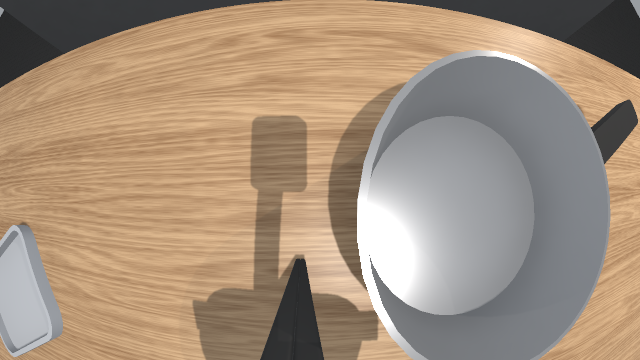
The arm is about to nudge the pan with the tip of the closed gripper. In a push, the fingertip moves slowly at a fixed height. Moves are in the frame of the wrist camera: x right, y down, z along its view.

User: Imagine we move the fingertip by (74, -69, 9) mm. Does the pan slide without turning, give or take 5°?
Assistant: No.
